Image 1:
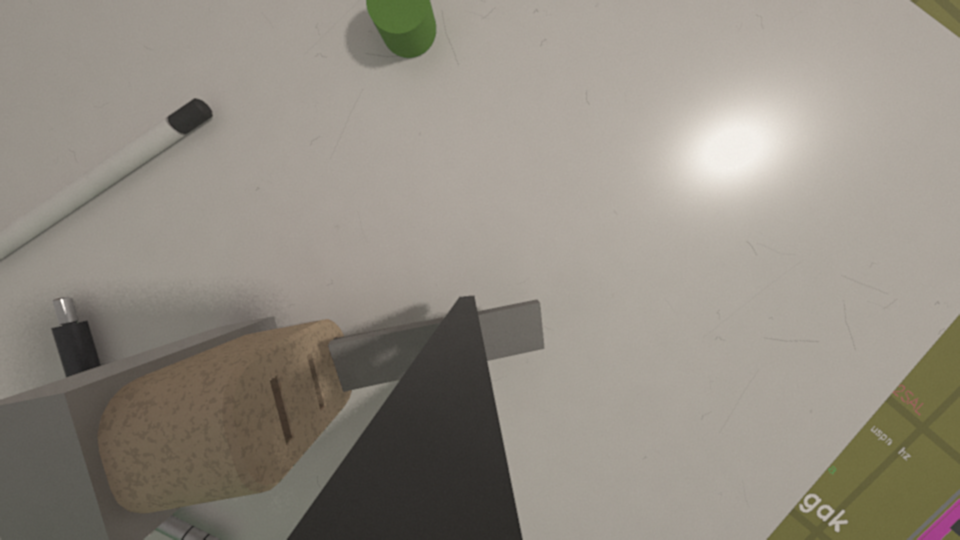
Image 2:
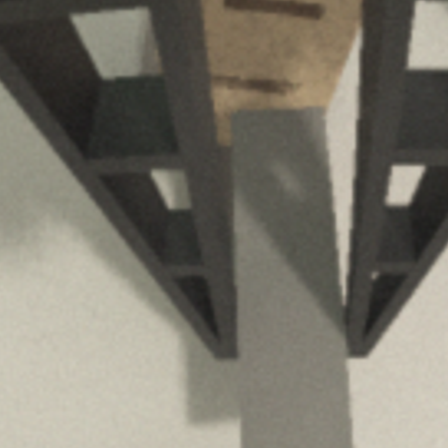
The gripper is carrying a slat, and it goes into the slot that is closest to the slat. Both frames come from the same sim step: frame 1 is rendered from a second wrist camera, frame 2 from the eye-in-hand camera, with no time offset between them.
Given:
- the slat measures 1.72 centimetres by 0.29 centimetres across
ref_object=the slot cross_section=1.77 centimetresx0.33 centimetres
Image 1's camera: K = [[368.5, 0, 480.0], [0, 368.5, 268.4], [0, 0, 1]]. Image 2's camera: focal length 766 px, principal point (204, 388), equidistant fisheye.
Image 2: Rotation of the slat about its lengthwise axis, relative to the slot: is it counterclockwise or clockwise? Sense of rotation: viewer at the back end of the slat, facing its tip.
counterclockwise
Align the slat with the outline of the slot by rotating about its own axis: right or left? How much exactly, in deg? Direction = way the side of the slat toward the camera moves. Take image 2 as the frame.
right, 15 degrees
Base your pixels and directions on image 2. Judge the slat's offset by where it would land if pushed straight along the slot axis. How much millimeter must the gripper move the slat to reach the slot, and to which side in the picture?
3.8 mm to the left
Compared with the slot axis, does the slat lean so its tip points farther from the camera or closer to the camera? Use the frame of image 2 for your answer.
closer
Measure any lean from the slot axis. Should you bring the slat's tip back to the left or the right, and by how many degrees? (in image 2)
The left, 4°
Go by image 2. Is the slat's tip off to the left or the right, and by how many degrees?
The right, 4°
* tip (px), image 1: (336, 366)
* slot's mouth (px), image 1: (316, 381)
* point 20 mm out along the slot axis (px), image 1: (377, 369)
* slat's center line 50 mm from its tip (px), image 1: (491, 334)
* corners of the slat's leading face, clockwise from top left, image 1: (329, 340), (344, 386), (342, 392), (327, 345)
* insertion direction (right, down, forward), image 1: [-0.98, 0.20, 0.05]
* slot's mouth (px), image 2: (253, 86)
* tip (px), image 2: (277, 112)
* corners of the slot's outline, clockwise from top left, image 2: (209, 75), (299, 84), (295, 96), (206, 88)
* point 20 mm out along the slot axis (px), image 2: (263, 162)
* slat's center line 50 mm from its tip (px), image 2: (293, 368)
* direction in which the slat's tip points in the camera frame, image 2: [-0.01, -0.96, 0.30]
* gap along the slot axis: 7.8 mm
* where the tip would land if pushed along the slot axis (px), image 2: (272, 84)
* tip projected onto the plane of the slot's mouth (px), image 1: (312, 371)
